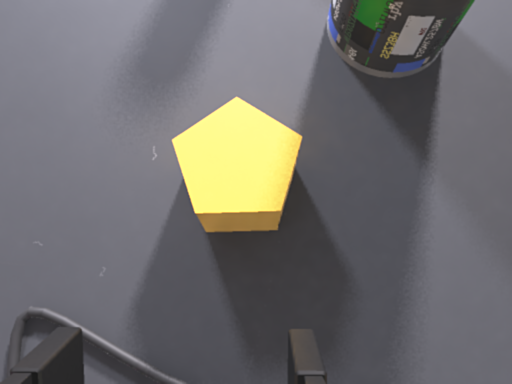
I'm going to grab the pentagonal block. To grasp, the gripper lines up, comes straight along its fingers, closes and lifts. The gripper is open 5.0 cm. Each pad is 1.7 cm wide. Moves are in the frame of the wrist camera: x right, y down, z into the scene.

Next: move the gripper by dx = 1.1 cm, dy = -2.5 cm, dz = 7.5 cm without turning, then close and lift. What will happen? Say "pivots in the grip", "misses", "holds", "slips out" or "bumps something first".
holds
